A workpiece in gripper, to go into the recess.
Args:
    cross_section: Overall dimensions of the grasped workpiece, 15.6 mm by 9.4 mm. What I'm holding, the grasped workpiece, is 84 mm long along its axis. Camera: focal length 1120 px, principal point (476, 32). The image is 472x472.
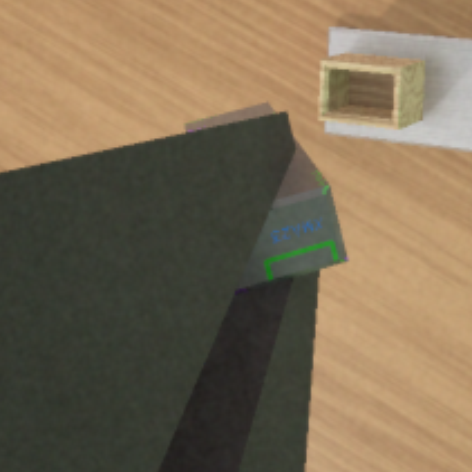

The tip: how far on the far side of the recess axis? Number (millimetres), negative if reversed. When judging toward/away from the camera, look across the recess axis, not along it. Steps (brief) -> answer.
Tip at (232, 136), recess at (359, 94)
Gap along the axis ≈ 59.9 mm
Pushed straight in, it lands at (363, 94)
Its miss has a component of 3.7 px nearer to the camera
Scale that way ≈ 3.84 px/mm
Offset = 3.7 / 3.84 = 1.0 mm
Answer: -1.0

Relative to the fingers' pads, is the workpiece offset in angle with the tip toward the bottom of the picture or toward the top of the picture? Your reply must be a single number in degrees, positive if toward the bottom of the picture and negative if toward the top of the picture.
0

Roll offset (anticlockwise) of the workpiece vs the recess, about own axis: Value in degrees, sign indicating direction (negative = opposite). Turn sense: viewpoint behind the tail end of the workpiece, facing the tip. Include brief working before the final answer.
Across its tip, its midline runs from (194, 146) to (269, 126)
Matched to the recess, that would run from (193, 135) to (270, 136)
So it's rolled about 16° anticlockwise
Answer: 16

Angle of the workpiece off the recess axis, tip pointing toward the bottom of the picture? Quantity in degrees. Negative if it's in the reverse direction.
-9

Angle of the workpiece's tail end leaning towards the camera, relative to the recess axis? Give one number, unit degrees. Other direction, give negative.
33

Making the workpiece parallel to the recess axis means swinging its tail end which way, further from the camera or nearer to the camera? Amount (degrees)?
33° further

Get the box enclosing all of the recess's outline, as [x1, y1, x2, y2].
[326, 68, 393, 120]

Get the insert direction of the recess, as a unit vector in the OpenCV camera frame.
[0.31, -0.08, 0.95]

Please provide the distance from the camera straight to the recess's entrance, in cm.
26.8 cm

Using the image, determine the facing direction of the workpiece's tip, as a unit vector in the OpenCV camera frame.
[-0.27, -0.06, 0.96]

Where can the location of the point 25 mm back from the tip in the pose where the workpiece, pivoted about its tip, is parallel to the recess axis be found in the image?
(154, 161)

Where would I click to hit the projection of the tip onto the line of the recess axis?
(227, 135)

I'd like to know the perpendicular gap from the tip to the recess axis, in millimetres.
1.0
